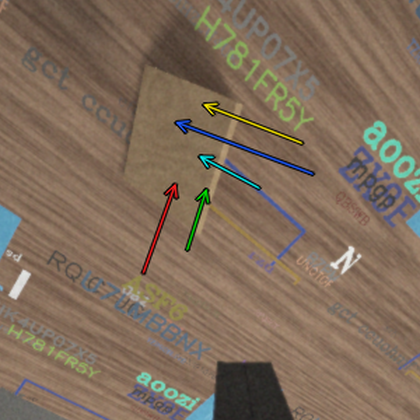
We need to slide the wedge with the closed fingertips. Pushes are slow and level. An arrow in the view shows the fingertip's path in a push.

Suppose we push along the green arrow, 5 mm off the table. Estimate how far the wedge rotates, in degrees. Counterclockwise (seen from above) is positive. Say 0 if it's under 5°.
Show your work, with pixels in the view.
The push goes from (187, 249) to (206, 190).
In the view, it goes mostly up.
The center of mass is at (187, 150). Projected to the push's height, it's at (188, 146).
The push's line passes right of the center of mass.
Pushing up, right of the center of mass, turns it counterclockwise.
Answer: 17
